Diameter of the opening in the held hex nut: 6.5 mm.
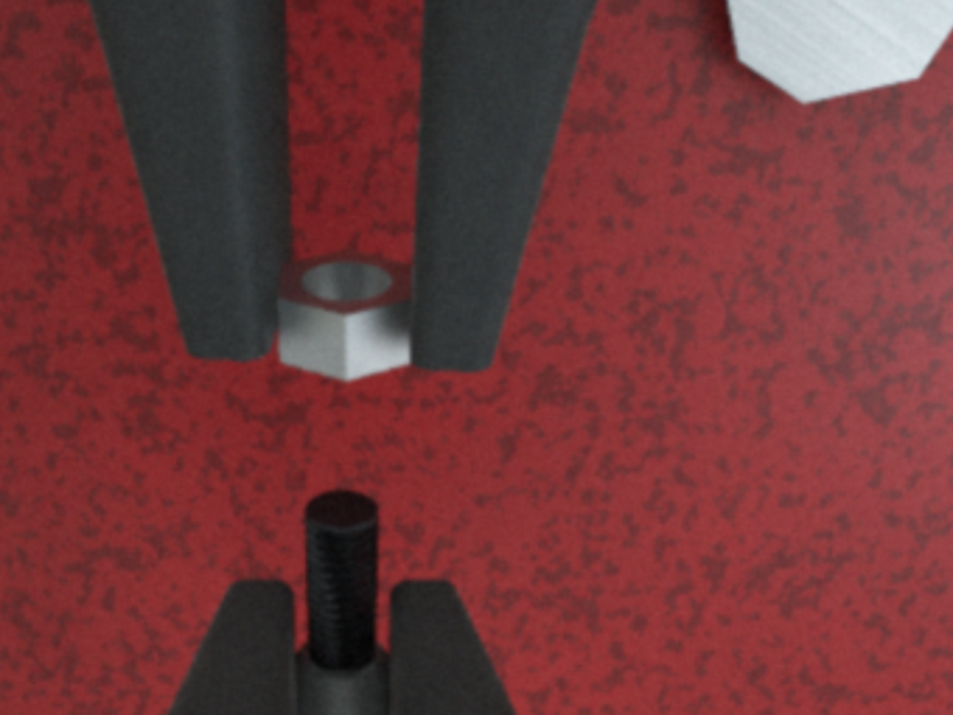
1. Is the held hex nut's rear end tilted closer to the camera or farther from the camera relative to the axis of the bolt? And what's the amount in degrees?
0.0°
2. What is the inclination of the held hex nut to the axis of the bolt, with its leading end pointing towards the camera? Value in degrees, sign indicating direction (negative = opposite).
0.0
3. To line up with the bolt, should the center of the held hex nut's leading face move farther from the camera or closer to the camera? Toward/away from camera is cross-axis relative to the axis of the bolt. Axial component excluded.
closer
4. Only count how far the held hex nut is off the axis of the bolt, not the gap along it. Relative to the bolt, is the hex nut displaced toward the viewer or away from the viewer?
Away from the viewer
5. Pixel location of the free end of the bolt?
(341, 508)
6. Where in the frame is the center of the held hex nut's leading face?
(346, 347)
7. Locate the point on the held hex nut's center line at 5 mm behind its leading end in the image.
(346, 282)
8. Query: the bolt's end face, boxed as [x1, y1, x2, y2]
[304, 488, 379, 529]
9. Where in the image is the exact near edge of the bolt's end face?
(341, 529)
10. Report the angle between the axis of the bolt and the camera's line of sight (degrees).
56.5°
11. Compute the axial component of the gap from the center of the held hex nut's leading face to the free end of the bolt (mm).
11.2 mm
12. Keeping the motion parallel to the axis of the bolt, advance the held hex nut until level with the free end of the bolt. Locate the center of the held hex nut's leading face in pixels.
(345, 477)
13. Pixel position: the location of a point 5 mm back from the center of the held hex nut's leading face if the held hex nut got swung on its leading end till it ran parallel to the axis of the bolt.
(346, 282)
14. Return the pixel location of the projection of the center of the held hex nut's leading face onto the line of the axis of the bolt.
(341, 376)
